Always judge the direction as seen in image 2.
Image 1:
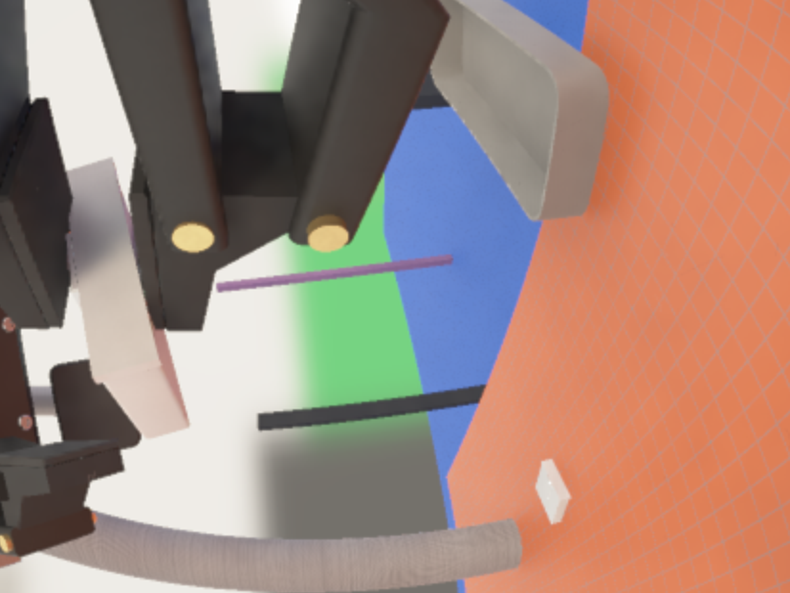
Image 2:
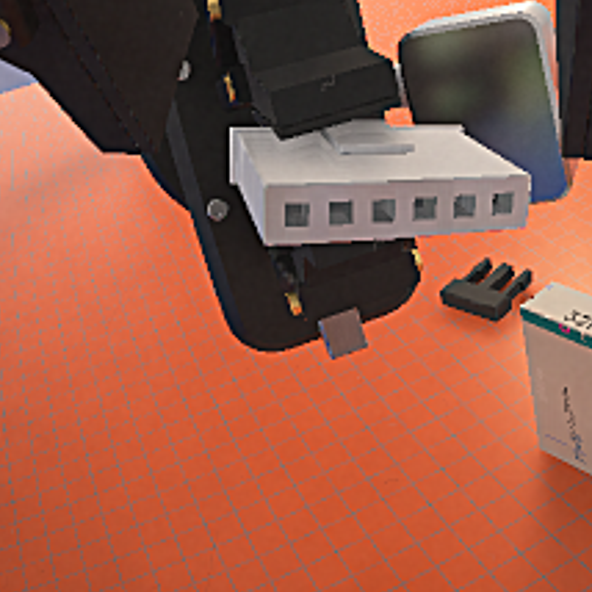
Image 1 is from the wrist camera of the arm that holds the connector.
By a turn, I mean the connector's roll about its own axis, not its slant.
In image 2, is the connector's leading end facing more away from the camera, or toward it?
toward
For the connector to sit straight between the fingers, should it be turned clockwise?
no
